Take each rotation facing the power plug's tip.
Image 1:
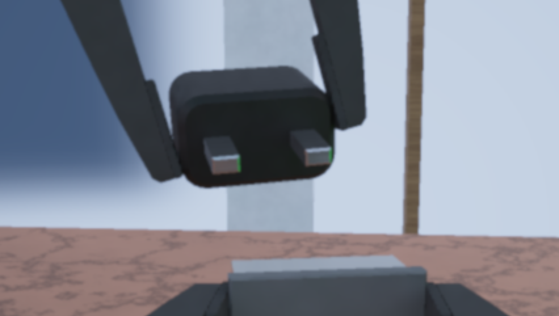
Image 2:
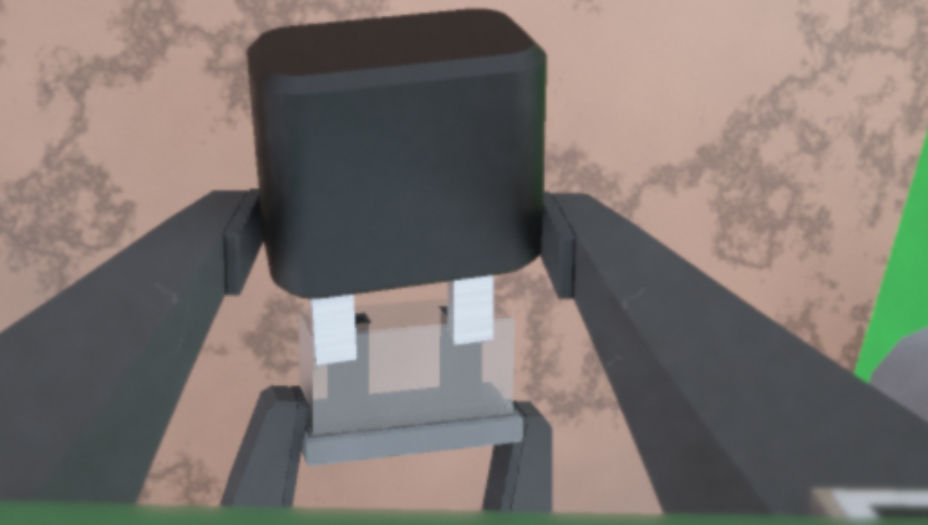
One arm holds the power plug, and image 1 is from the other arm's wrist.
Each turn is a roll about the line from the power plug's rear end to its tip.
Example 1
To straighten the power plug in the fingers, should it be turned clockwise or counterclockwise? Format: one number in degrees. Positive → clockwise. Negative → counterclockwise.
-12
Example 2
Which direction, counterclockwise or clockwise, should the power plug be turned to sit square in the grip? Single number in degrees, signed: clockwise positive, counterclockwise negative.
-12
